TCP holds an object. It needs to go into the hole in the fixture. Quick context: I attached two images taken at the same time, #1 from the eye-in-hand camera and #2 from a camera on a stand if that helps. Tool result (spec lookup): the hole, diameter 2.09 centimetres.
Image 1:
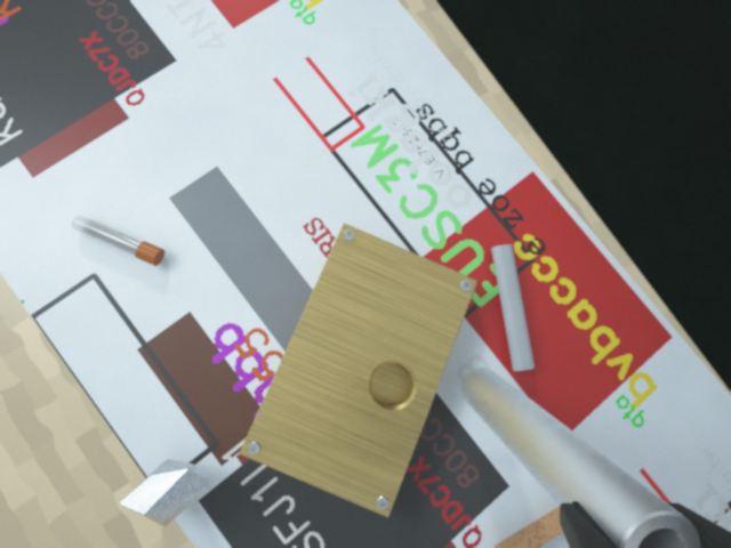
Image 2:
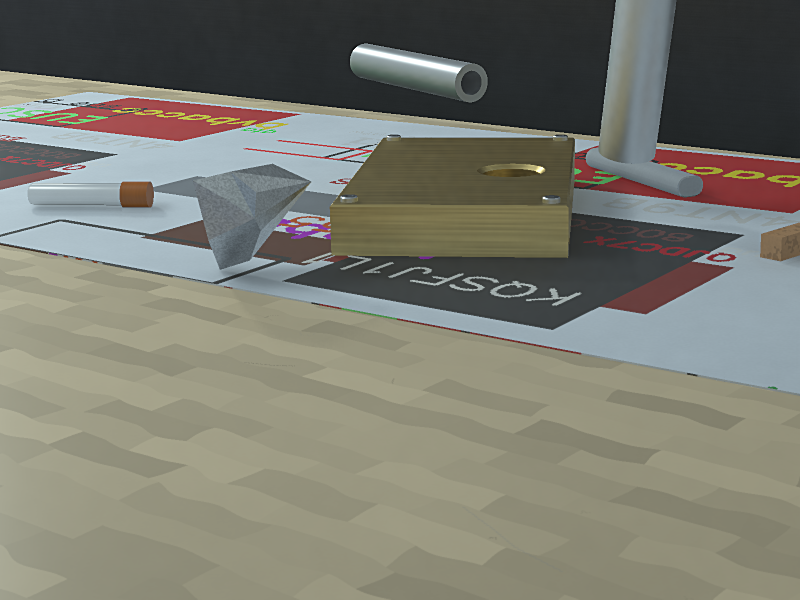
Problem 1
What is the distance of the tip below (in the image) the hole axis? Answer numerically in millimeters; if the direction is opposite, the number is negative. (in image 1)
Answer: +1
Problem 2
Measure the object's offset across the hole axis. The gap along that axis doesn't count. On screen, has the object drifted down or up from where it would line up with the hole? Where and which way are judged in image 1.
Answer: Down
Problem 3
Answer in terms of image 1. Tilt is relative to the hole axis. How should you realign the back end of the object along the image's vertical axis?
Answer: Tilt it up
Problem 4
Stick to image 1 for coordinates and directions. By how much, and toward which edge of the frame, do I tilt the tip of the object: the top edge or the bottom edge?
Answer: 13.3° toward the bottom edge
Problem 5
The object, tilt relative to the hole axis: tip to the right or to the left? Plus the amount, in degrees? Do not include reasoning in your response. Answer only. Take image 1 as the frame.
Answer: 0.4° left
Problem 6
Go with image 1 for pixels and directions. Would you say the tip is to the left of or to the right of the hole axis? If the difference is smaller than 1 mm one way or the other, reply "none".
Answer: right
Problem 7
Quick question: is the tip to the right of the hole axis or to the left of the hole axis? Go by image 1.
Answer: right
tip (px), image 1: [481, 387]
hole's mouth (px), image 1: [393, 384]
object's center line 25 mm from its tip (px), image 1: [501, 406]
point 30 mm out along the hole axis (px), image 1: [403, 390]
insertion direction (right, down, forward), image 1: [-0.09, 0.16, 0.98]
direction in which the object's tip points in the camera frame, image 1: [-0.09, -0.07, 0.99]
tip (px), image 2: [626, 152]
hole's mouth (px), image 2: [511, 170]
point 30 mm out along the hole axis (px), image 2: [510, 85]
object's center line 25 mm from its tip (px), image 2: [635, 86]
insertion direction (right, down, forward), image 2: [0.02, 0.96, 0.28]
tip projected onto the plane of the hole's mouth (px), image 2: [626, 161]
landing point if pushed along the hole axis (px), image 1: [479, 387]
